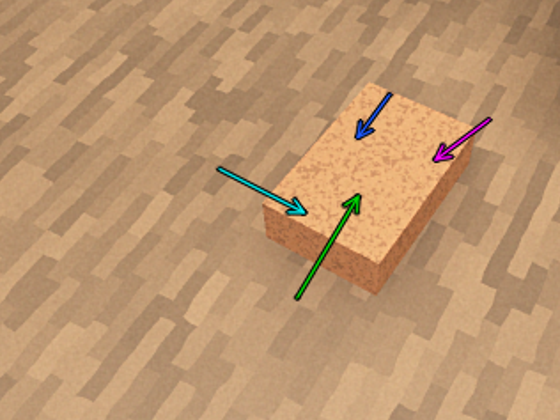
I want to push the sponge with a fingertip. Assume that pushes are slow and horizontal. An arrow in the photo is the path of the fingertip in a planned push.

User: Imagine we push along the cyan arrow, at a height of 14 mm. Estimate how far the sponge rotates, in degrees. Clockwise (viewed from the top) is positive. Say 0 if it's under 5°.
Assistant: -14
